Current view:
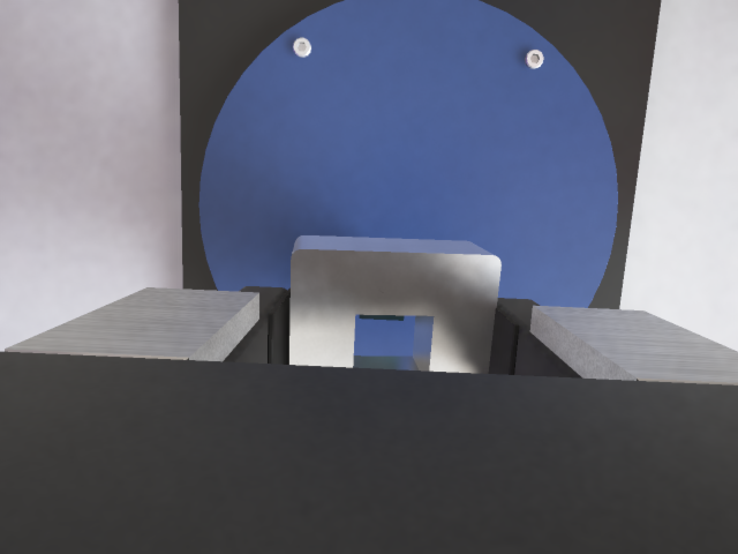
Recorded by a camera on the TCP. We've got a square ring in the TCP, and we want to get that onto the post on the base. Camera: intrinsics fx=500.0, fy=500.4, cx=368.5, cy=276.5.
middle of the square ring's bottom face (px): (381, 324)
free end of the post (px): (382, 297)
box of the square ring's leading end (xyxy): [292, 234, 475, 404]
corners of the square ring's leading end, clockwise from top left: (295, 234), (475, 241), (459, 404), (292, 404)
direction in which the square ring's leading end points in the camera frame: [-0.10, -0.23, 0.97]
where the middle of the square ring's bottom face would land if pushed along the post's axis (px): (381, 316)
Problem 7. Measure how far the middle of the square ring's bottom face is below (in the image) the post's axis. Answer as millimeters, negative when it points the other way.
+6.0
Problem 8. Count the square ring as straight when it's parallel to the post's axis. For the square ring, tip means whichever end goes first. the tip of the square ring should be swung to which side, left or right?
right
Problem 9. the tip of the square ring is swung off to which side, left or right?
left
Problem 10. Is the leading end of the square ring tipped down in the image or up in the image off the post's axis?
up
